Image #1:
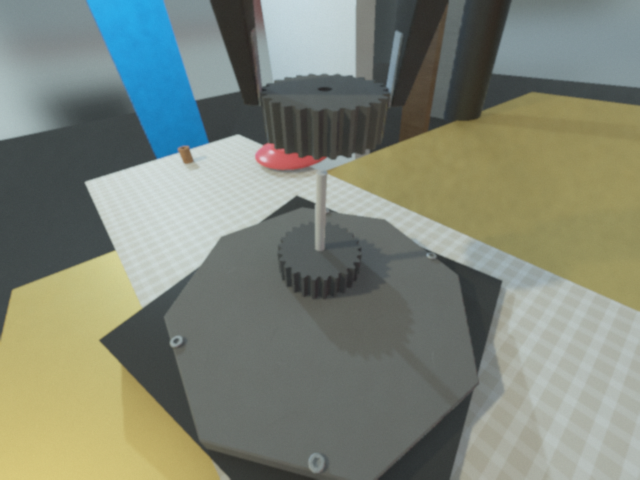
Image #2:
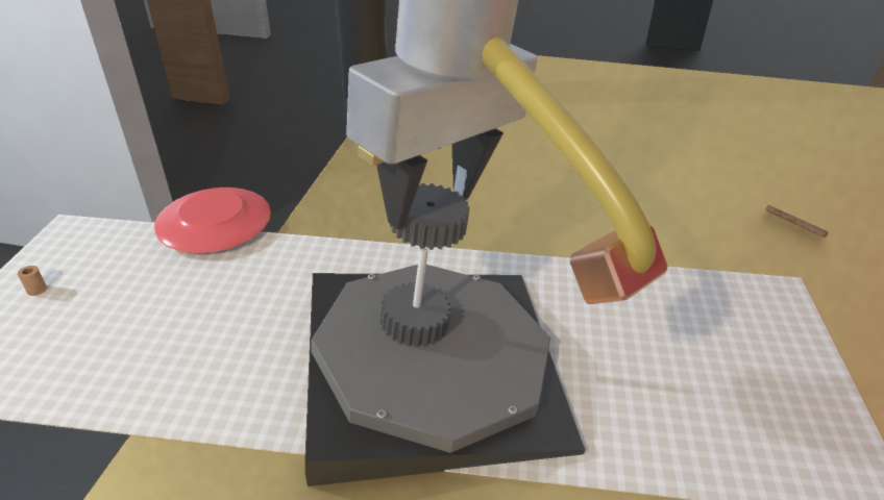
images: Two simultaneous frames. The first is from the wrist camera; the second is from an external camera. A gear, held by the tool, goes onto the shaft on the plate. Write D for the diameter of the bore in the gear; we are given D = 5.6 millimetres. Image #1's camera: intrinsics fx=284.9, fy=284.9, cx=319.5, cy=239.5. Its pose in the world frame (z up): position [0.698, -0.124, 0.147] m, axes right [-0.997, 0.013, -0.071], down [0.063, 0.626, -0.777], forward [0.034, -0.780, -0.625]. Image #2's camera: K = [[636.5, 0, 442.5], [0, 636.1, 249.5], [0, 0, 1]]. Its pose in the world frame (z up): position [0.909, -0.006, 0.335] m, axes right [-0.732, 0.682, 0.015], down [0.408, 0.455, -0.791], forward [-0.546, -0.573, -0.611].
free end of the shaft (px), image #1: (321, 172)
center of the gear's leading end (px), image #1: (324, 132)
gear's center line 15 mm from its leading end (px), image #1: (324, 92)
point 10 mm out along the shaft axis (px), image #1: (322, 151)
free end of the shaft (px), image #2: (424, 249)
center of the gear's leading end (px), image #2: (428, 226)
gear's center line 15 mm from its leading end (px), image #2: (430, 205)
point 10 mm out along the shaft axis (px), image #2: (425, 237)
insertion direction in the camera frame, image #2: [-0.12, 0.79, 0.59]
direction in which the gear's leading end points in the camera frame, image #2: [-0.11, 0.79, 0.61]
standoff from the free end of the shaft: 18.0 mm
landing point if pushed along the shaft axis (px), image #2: (424, 249)
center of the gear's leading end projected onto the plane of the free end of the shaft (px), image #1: (323, 172)
